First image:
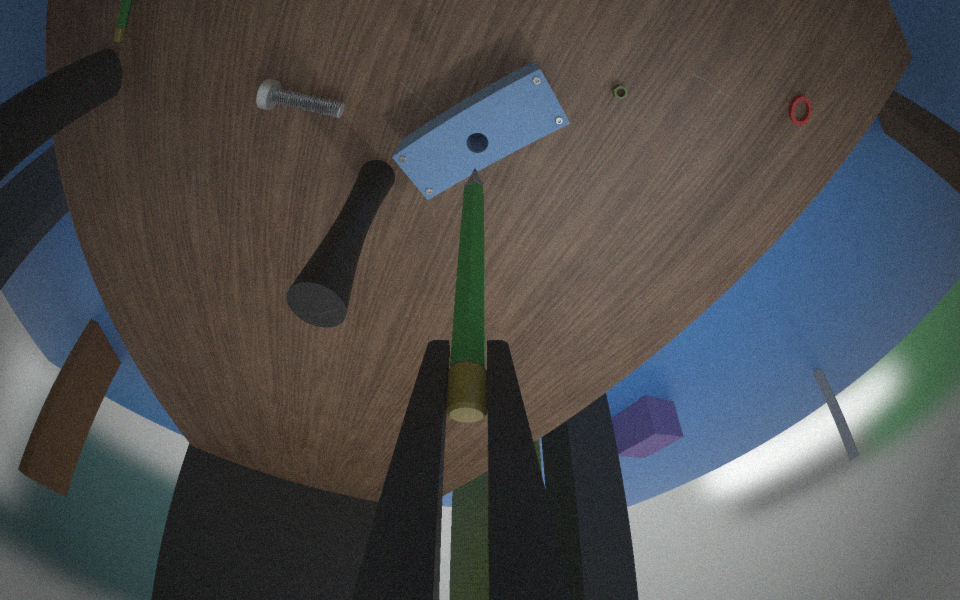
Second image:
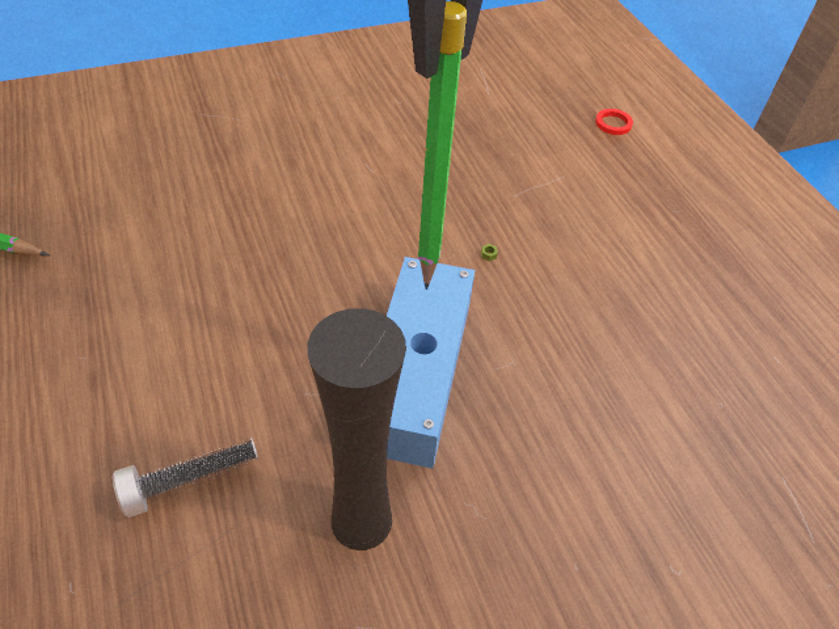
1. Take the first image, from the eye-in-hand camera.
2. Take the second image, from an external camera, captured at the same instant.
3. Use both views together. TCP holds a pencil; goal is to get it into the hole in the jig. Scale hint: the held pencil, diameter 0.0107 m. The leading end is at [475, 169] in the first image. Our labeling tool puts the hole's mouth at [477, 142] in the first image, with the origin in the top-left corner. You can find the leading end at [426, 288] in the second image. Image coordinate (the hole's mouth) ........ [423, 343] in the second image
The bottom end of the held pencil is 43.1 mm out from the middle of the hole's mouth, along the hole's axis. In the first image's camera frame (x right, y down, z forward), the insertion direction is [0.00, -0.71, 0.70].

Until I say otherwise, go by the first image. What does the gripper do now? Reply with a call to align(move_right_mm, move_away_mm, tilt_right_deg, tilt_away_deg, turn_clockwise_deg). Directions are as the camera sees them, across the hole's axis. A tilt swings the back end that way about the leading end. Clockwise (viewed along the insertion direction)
align(0.7, 0.8, 0, 0, 0)
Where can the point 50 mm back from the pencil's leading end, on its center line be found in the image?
[473, 218]
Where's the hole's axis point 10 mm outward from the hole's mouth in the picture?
[477, 148]
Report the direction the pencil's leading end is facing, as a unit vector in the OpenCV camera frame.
[0.00, -0.71, 0.70]
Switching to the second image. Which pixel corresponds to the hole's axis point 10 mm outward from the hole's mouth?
[424, 331]
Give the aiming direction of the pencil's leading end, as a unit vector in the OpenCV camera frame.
[-0.05, 0.63, 0.78]
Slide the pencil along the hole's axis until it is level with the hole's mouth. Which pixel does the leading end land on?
[421, 343]
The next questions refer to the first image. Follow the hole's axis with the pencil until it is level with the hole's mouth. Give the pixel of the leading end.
[476, 141]
